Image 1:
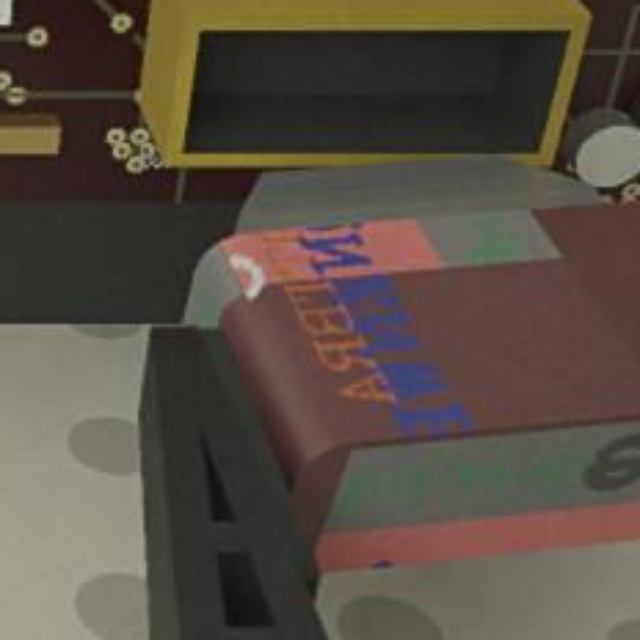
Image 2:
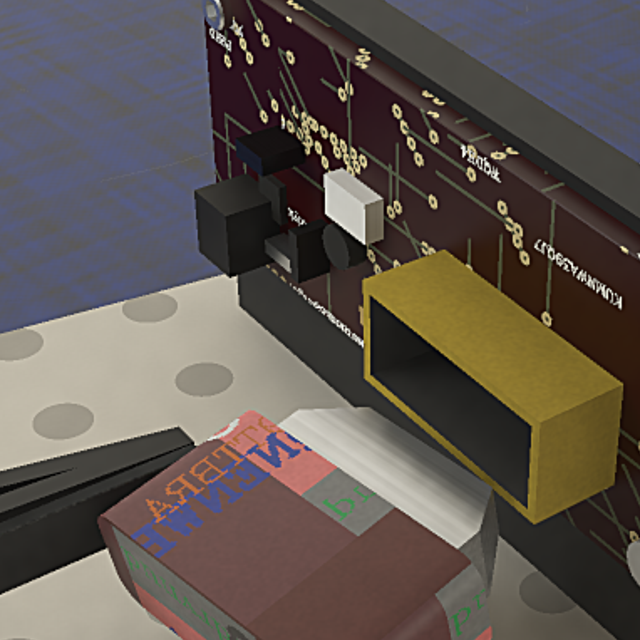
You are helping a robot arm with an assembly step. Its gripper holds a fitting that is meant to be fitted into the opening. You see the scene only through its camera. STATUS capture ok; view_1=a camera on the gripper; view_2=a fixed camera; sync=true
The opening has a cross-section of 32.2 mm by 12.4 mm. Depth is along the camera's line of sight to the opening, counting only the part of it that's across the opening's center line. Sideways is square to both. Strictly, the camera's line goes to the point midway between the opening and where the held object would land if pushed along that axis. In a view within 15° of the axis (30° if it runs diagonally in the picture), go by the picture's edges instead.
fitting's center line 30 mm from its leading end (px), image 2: [243, 619]
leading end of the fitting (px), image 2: [433, 468]
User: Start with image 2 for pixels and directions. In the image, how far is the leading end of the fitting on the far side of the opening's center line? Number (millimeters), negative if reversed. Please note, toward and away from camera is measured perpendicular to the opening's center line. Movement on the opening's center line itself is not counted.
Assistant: 6.2
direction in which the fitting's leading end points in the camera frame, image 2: [0.66, -0.54, 0.52]
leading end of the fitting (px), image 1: [369, 196]
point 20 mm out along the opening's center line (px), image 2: [304, 460]
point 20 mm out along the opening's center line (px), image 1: [451, 212]
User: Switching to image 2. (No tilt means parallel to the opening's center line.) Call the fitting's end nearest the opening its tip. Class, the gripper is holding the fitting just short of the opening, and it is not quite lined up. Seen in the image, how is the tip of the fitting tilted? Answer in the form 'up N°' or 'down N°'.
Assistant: up 12.6°
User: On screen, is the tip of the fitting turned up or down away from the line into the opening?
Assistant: up
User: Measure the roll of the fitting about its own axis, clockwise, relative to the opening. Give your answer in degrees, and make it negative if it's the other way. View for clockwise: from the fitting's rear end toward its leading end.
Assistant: 0.0
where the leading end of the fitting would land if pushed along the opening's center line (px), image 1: [361, 183]
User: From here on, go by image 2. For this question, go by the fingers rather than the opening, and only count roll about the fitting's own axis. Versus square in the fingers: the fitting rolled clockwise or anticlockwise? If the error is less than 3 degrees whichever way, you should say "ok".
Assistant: ok
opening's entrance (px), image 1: [372, 92]
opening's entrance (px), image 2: [446, 399]
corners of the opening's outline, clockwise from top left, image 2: [369, 294], [531, 426], [527, 509], [370, 375]
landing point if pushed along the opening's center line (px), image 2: [448, 461]
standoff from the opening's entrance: 2.3 mm
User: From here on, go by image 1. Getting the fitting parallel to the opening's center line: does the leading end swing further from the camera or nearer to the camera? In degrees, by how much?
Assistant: further, 12.7 degrees
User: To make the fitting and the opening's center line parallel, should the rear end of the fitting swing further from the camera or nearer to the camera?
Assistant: nearer
